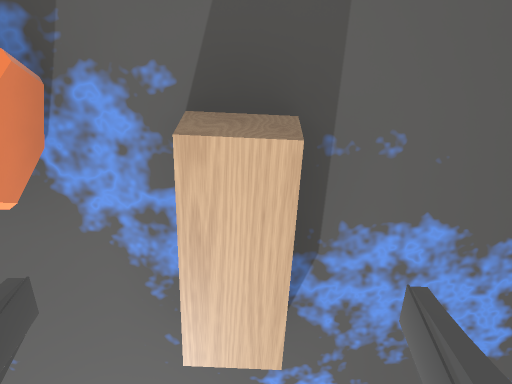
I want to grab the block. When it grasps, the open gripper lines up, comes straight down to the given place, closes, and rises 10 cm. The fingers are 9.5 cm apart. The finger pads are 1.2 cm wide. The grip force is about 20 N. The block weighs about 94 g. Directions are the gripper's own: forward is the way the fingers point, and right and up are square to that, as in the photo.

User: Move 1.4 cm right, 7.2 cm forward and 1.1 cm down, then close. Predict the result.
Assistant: It's held firmly, and lifts cleanly.
